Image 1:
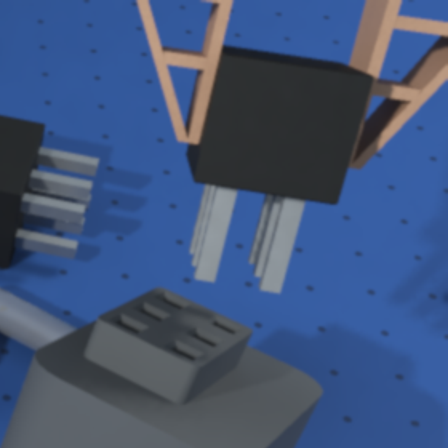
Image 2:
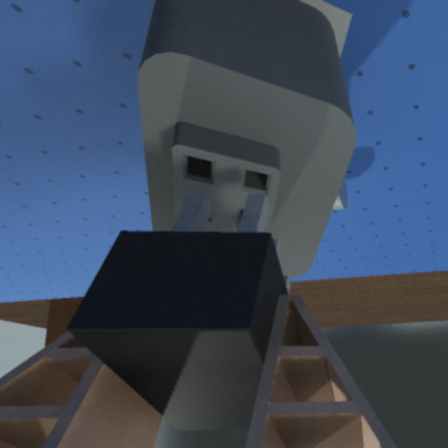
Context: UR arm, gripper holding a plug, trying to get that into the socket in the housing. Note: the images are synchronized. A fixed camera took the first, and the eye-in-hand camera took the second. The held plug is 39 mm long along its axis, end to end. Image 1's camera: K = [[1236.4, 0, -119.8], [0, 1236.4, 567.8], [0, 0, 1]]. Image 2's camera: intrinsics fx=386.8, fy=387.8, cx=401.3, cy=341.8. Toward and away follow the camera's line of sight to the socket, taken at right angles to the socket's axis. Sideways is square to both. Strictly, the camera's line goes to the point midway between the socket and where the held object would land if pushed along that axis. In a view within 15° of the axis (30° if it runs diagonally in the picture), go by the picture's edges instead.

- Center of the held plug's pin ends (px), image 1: (232, 270)
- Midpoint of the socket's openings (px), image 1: (178, 324)
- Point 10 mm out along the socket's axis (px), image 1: (198, 277)
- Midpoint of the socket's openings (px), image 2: (224, 215)
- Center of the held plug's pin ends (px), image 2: (246, 244)
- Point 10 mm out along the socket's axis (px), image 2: (224, 244)
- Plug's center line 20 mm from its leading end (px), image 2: (228, 310)
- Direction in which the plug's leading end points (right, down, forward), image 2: [-0.04, -0.82, 0.57]
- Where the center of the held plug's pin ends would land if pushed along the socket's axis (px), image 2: (246, 206)
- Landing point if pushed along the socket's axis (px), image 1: (205, 329)

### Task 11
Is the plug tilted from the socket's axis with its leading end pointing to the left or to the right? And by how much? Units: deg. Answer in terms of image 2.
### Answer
10 degrees right

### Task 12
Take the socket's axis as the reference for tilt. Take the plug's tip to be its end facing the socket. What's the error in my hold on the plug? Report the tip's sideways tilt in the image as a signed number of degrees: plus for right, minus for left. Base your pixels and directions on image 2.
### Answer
10°

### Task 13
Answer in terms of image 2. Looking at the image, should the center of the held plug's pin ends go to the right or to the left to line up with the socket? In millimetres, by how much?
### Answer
4.9 mm left

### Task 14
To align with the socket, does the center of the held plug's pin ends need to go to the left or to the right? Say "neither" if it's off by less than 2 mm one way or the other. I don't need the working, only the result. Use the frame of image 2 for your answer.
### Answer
Left

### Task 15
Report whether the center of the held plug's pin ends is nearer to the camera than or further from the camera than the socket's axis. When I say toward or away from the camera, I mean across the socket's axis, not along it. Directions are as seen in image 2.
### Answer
Nearer

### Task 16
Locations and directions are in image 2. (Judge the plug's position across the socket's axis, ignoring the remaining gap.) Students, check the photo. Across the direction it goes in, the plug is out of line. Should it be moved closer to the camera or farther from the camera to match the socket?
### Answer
Farther

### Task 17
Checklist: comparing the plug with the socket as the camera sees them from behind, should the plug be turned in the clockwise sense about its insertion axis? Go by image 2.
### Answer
Yes

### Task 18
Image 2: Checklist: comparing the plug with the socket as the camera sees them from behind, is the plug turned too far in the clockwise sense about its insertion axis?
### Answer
No

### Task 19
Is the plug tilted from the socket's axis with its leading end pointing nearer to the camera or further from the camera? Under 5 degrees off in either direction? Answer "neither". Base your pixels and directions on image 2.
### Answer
neither

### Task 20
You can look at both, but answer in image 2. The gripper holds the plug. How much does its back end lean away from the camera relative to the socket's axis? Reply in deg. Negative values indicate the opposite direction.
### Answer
-3

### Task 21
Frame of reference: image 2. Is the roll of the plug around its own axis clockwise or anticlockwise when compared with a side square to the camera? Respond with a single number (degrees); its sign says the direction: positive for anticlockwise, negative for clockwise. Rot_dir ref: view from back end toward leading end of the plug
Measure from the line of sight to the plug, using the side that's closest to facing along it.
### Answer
26
